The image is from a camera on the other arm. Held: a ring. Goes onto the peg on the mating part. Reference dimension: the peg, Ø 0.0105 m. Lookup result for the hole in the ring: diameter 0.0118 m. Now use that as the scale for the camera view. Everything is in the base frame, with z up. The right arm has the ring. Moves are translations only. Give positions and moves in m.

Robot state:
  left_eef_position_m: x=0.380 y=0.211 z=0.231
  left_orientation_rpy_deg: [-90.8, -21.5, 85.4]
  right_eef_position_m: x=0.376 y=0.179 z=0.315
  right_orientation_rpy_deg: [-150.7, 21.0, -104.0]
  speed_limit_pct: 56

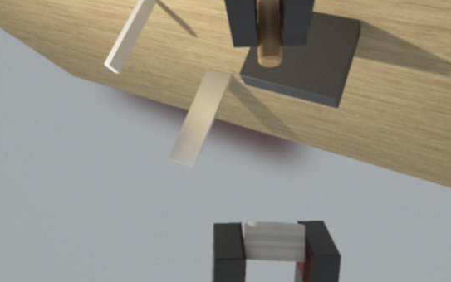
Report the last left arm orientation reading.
[-90.8, -21.5, 85.4]
